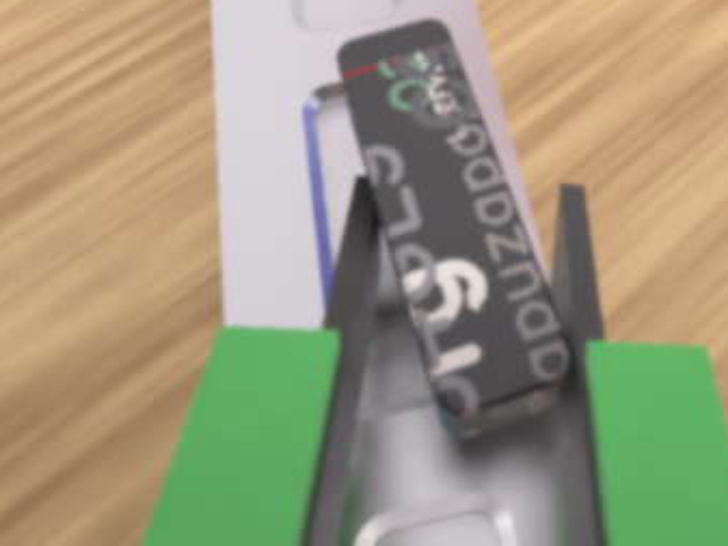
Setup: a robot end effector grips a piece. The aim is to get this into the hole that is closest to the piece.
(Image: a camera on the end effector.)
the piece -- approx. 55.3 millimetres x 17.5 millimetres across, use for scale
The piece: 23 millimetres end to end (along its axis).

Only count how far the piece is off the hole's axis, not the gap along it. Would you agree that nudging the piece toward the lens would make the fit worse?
Yes
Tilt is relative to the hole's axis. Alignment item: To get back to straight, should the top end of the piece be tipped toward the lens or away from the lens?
The top end should be tipped 5.4° away from the lens.
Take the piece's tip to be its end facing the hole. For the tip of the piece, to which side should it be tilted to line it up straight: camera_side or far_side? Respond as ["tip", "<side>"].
["tip", "camera_side"]
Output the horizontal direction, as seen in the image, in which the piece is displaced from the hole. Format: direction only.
right
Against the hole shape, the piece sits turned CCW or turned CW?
CCW
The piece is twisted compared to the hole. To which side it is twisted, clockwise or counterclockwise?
Counterclockwise
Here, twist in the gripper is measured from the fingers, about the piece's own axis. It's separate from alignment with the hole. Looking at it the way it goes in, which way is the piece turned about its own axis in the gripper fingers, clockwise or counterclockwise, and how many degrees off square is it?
21.1° counterclockwise
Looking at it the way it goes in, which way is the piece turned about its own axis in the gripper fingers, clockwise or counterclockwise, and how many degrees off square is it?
21.1° counterclockwise
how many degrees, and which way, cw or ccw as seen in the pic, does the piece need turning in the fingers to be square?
21.1° cw
